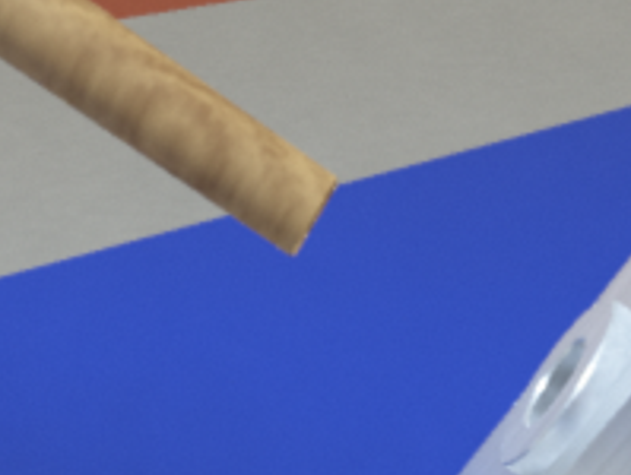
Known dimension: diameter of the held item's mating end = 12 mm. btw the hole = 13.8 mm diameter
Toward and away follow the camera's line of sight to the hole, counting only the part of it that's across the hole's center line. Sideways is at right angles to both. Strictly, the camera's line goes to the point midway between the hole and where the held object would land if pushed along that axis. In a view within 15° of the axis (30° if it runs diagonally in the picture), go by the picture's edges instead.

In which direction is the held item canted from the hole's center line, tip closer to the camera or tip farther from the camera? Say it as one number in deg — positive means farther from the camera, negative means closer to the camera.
0
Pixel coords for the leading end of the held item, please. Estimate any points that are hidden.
(317, 219)
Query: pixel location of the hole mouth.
(554, 381)
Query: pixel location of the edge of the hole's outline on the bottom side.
(527, 421)
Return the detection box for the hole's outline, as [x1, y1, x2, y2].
[526, 340, 583, 422]
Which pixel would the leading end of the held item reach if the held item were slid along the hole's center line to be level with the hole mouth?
(553, 384)
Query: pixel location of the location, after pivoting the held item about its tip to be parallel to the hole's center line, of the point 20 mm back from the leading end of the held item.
(182, 125)
